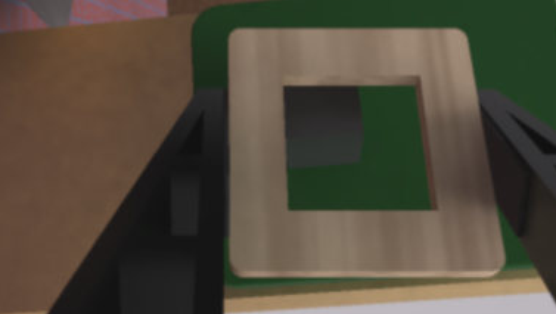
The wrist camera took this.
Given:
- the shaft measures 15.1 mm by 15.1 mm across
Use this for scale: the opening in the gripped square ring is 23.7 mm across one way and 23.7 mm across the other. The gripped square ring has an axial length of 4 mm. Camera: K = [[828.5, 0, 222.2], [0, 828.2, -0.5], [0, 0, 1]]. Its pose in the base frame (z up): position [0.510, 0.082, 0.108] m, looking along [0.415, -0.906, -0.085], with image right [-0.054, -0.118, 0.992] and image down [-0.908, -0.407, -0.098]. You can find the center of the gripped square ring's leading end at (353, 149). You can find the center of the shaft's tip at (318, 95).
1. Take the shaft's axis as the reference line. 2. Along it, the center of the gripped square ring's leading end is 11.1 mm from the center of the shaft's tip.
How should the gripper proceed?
Tilt the gripped square ring's back end 6.2° to the left and 7.5° toward the viewer, pivoting on its leading end. Turn it 2.7° anticlockwise, as seen from its back end. Shift the gripped square ring 6.3 mm to the left and 12.7 mm away from the viewer. Then push it straight on.

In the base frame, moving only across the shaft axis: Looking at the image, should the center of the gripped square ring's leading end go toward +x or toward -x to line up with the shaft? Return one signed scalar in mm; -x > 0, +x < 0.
-13.4

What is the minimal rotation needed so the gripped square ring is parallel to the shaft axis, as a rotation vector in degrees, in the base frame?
[-7, 0, 7]

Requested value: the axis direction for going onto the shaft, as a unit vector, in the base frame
[0.00, -1.00, 0.00]

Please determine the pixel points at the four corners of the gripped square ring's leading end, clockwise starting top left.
(228, 39), (459, 39), (499, 277), (229, 277)

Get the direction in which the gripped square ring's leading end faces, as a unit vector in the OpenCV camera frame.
[0.00, 0.52, 0.86]

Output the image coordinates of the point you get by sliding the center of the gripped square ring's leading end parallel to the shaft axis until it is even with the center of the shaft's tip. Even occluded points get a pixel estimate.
(352, 164)
